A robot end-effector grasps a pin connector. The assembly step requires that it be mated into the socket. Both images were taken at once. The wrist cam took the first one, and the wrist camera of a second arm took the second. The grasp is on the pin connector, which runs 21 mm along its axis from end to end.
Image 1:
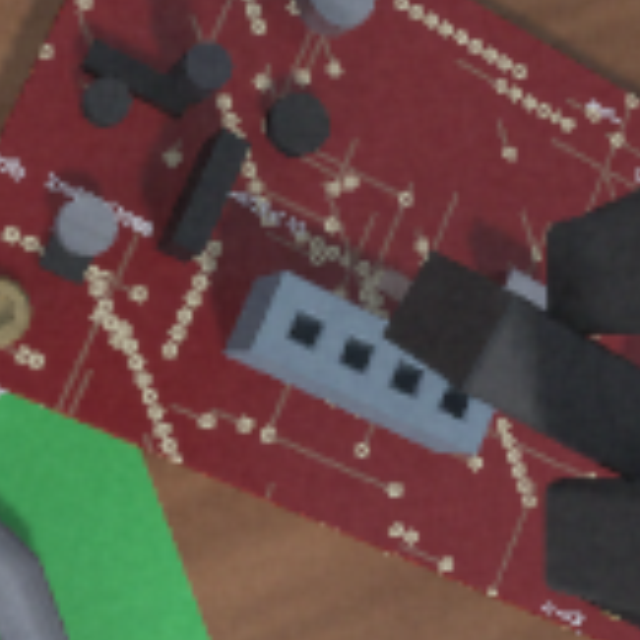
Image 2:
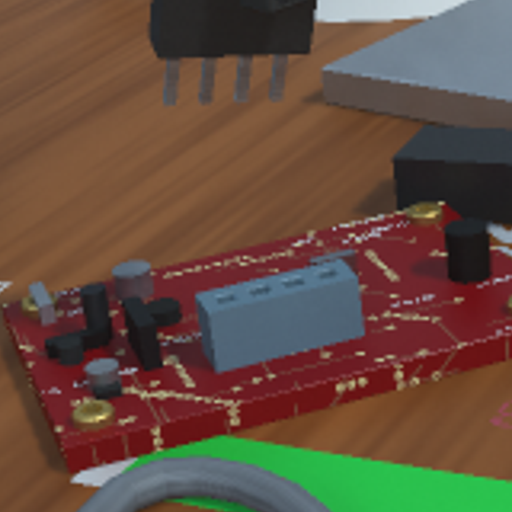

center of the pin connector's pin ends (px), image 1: (477,331)
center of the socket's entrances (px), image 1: (383,365)
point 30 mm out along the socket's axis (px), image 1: (531,356)
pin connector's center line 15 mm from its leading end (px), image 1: (582,393)
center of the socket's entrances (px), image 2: (276,285)
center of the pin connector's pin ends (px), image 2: (222,101)
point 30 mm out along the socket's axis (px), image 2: (250,90)
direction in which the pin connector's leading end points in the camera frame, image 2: [-0.15, 0.84, 0.53]
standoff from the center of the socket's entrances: 29 mm
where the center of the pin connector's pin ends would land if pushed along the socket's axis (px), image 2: (249,291)
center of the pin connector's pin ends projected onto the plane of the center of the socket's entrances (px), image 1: (343,345)
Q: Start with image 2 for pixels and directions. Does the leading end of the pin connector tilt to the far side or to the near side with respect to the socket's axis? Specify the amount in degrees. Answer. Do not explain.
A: far side, 12 deg
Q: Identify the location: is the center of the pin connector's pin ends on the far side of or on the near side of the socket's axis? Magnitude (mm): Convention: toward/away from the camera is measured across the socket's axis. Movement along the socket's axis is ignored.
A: near side, 1 mm
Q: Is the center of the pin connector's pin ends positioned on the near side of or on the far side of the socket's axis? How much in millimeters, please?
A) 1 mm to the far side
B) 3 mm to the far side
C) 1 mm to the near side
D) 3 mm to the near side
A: C
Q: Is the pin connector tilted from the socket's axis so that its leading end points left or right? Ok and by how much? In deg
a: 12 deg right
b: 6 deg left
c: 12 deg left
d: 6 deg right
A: c
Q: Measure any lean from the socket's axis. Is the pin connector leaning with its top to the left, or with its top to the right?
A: Top to the right
